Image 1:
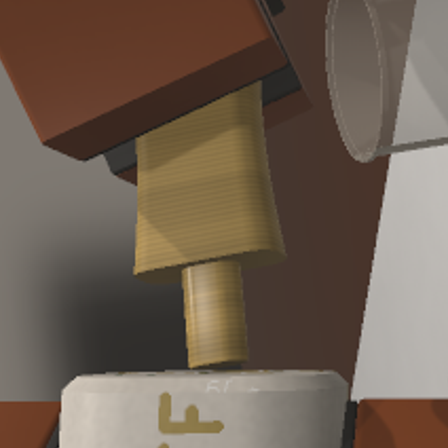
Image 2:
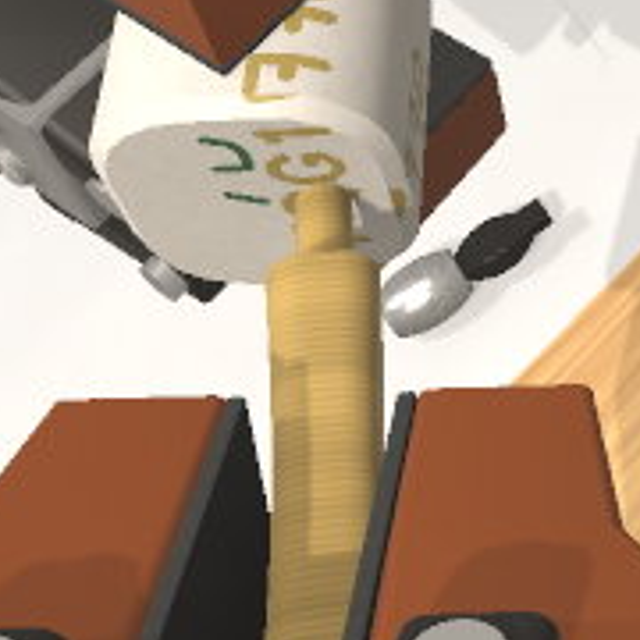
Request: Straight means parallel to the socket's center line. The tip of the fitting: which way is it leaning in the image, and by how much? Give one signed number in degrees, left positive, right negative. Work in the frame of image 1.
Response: -6.4°

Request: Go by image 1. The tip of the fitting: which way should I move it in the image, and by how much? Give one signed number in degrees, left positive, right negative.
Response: 6.4°

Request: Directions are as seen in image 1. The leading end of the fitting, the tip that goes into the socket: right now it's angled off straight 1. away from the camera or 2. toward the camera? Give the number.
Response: 2

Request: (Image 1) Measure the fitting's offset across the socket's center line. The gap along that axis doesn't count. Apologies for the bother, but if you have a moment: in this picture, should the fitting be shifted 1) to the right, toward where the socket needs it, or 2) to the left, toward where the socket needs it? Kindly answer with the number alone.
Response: 1
